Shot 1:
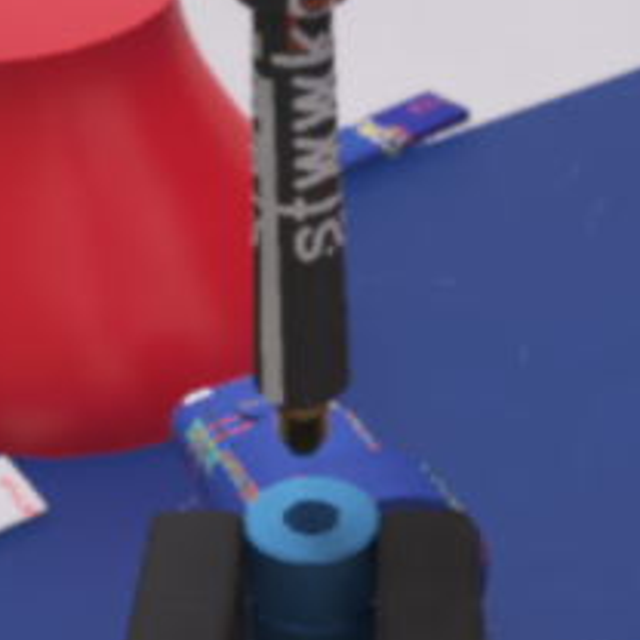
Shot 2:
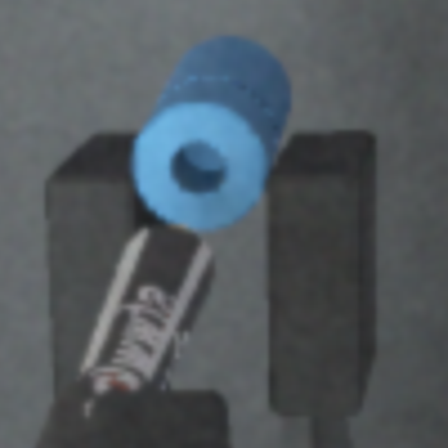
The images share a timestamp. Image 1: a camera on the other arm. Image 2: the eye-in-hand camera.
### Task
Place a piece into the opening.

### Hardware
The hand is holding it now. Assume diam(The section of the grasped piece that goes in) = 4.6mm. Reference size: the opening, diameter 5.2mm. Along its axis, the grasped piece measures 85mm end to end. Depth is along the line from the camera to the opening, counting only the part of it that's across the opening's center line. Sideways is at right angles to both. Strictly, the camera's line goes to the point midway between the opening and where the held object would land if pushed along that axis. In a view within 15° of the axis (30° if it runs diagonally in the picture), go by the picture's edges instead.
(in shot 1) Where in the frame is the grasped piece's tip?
[303, 448]
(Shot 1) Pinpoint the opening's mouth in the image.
[311, 515]
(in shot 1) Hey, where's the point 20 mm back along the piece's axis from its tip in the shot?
[298, 243]
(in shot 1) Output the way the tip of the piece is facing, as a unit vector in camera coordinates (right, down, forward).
[0.00, 0.78, 0.62]
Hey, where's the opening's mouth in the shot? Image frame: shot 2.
[198, 168]
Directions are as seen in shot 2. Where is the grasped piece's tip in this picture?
[180, 240]
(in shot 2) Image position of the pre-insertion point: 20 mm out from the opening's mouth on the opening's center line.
[166, 243]
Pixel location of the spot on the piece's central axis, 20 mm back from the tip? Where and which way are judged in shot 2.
[145, 325]
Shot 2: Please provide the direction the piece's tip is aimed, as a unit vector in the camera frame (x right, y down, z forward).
[0.20, -0.37, 0.91]
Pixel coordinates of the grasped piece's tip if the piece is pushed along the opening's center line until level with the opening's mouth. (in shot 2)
[195, 203]
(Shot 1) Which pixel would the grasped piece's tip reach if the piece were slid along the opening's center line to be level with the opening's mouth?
[305, 539]
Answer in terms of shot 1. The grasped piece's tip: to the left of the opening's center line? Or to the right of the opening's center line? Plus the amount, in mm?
0.6 mm left
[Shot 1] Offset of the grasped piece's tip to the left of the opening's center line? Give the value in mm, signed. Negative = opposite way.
0.6
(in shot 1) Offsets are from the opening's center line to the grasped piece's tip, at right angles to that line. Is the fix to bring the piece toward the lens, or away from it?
Away from the lens, 3.4 mm.
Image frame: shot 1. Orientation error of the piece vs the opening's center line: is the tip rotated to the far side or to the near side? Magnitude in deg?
0°
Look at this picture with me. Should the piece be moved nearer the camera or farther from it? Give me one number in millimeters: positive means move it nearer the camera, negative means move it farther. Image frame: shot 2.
+3.3 mm
